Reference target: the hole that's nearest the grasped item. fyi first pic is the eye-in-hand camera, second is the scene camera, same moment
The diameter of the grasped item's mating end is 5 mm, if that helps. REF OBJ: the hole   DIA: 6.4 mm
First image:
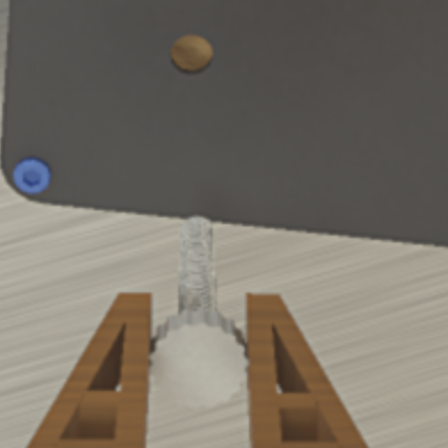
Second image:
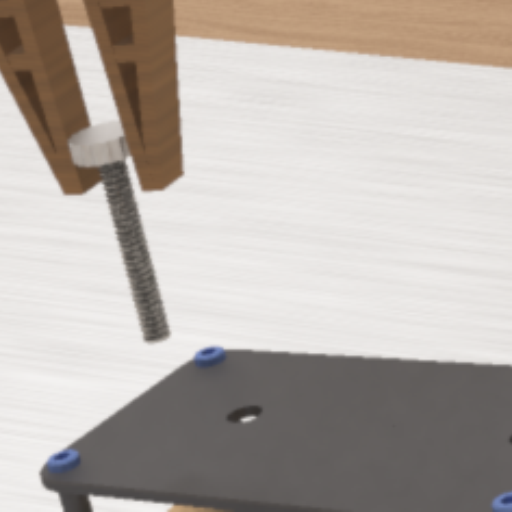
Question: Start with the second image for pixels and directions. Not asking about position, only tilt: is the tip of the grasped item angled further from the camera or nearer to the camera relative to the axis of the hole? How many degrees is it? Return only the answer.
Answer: 1 deg nearer

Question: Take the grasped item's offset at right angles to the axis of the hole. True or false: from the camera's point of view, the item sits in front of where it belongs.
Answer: True

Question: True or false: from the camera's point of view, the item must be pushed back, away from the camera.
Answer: True

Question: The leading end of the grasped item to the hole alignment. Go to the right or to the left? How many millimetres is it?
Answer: 10.4 mm right

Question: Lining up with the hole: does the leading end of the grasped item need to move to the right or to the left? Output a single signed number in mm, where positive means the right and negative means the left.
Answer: 10.4

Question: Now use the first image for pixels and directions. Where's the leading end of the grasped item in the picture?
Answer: (196, 231)

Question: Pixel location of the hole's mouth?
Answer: (191, 55)

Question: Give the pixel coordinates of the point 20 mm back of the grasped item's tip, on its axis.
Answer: (197, 300)

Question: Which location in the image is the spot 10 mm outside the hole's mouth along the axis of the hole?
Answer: (191, 80)

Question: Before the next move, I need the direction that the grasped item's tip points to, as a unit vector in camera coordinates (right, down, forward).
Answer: [0.01, -0.41, 0.91]

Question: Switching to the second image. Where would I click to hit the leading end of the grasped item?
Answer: (157, 338)

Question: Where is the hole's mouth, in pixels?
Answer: (244, 414)

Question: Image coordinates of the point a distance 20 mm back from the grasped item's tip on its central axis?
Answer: (128, 225)

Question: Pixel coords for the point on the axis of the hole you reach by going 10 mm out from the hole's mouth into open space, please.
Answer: (229, 360)

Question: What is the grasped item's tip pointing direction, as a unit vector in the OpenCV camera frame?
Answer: [0.25, 0.95, 0.19]

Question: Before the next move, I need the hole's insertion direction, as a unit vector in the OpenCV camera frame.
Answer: [0.28, 0.94, 0.20]

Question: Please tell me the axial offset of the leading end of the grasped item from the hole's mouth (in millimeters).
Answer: 22.7

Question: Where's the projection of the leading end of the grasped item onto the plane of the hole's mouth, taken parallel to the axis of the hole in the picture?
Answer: (193, 462)

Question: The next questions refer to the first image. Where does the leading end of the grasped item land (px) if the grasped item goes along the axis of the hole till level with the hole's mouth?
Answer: (197, 162)
